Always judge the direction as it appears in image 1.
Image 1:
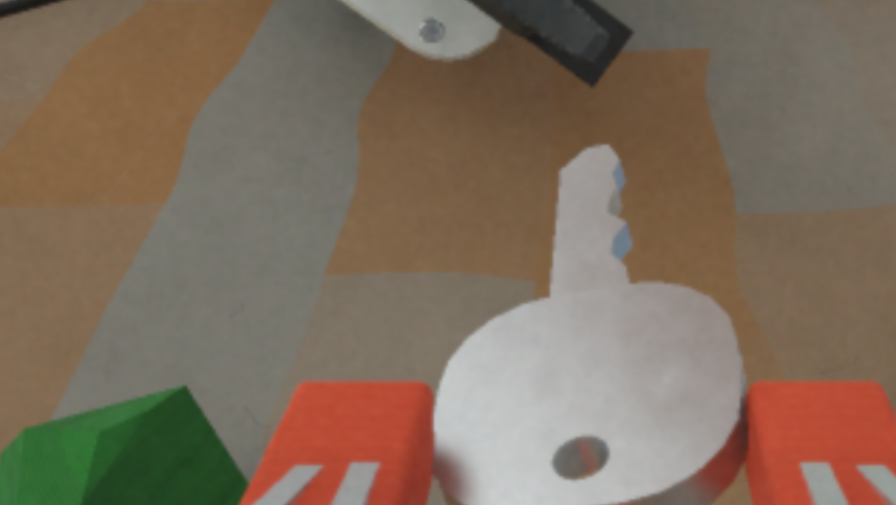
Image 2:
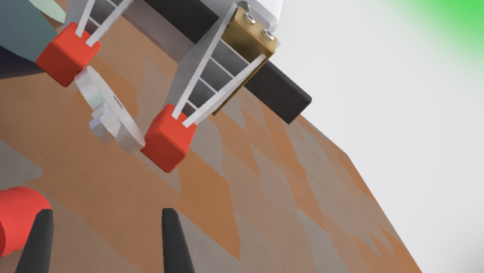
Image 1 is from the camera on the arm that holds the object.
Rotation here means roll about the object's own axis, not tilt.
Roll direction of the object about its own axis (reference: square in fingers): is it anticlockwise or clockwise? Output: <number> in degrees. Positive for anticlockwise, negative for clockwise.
14
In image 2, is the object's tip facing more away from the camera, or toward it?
Toward
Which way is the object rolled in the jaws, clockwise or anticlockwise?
Anticlockwise
